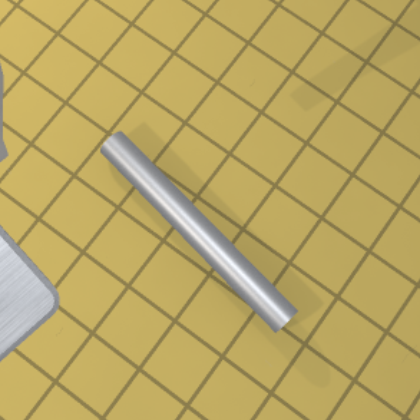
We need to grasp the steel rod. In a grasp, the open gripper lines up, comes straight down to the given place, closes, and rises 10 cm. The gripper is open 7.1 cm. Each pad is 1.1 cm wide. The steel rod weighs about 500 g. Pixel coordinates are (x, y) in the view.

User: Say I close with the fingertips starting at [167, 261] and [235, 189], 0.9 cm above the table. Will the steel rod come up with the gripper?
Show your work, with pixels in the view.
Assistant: Way in: clear.
The fingers overlap it by 1.3 cm from their tips.
Width at the pads: 2.1 cm
Once gripped, the pads press on it head-on.
Weight: about 500 g
Center of mass: [196, 229], 0.0 cm horizontally from the middle of where it's gripped
The pads can hold that.
Answer: Yes
